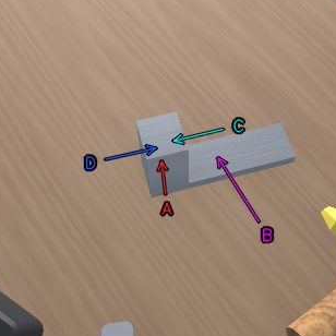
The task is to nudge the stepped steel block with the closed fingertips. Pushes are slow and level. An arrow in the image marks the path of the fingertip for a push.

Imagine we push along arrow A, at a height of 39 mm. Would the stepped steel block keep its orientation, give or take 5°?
No
